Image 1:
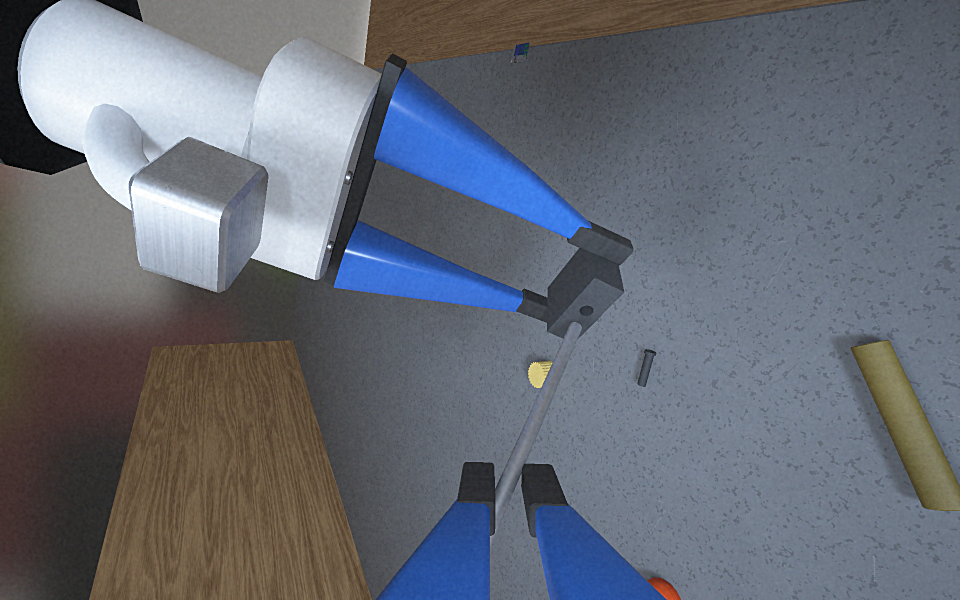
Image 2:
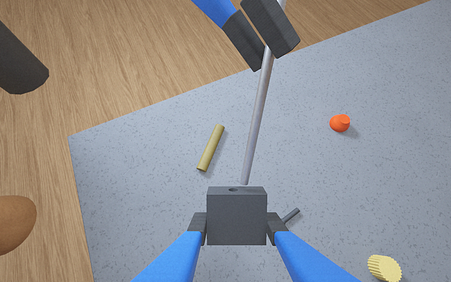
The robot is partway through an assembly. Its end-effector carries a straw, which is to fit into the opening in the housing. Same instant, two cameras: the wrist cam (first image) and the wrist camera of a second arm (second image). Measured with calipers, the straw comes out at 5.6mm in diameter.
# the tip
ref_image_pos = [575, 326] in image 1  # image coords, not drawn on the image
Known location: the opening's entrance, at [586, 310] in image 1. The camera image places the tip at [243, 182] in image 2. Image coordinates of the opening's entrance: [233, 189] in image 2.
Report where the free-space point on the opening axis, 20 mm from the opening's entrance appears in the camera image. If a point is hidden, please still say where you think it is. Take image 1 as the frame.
[589, 343]
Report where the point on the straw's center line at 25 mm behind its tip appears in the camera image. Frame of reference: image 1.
[558, 365]
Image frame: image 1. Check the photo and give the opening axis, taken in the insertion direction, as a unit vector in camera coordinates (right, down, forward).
[0.13, -0.65, 0.75]
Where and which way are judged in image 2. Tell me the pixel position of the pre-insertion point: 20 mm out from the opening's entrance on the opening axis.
[233, 160]
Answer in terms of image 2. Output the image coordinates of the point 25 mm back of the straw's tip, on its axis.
[250, 148]
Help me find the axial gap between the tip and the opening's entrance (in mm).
5
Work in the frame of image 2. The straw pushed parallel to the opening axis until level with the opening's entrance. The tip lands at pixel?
[243, 190]
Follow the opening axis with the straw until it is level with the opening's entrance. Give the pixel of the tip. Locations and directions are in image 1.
[575, 319]
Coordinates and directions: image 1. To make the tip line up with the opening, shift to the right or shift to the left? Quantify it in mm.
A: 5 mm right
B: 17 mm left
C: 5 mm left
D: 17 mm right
A
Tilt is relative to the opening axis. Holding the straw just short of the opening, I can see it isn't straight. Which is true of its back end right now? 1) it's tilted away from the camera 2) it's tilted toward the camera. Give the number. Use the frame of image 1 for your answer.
2
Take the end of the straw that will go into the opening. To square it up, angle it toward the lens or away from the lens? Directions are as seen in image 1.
Toward the lens
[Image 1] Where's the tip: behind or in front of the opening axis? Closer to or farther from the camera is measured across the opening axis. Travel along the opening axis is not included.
Behind
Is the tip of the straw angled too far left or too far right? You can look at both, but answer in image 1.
Too far right
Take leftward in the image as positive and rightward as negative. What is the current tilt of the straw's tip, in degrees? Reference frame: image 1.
-17.8°
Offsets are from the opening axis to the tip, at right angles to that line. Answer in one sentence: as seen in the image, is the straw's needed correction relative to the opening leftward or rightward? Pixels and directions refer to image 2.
Its needed correction is leftward.
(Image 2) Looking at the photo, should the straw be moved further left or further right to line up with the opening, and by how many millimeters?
Further left, 7 mm
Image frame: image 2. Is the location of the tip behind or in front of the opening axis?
In front
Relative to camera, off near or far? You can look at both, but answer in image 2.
Near
